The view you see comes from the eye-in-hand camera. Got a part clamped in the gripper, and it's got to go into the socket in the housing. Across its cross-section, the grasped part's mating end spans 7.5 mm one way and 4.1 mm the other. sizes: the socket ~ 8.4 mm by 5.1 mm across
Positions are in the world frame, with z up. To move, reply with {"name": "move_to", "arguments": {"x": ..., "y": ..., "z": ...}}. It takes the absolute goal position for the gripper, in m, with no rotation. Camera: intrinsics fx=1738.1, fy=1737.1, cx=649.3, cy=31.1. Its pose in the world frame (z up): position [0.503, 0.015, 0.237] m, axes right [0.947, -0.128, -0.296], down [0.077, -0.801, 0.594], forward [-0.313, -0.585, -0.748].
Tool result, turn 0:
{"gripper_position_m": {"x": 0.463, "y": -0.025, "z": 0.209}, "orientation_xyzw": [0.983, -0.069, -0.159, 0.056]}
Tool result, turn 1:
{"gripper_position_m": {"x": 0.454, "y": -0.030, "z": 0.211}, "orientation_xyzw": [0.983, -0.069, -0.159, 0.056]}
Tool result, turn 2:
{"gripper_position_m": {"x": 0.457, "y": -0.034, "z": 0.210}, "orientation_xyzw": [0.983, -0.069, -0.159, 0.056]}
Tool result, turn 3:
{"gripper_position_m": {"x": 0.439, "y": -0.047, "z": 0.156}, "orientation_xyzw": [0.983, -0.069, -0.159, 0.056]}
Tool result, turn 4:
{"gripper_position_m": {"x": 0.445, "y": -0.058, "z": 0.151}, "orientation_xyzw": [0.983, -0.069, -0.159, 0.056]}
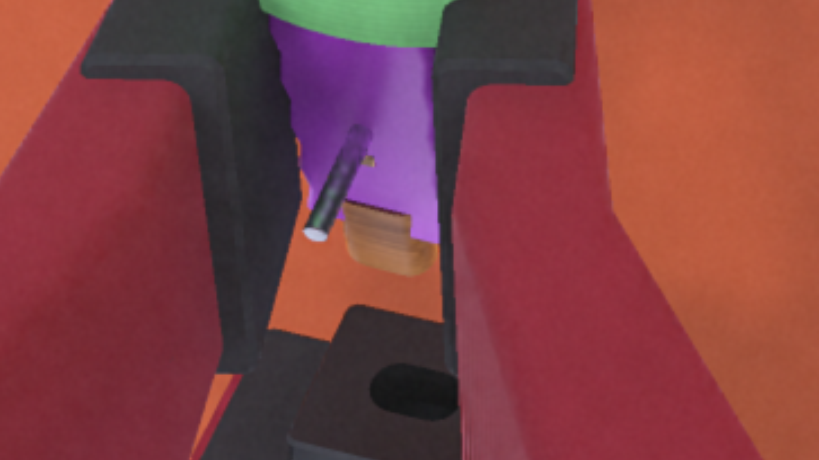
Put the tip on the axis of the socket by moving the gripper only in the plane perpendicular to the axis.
{"name": "move_to", "arguments": {"x": 0.445, "y": -0.058, "z": 0.151}}
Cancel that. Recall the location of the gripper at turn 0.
{"x": 0.463, "y": -0.025, "z": 0.209}
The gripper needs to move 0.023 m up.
{"name": "move_to", "arguments": {"x": 0.445, "y": -0.058, "z": 0.174}}
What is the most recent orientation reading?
[0.983, -0.069, -0.159, 0.056]
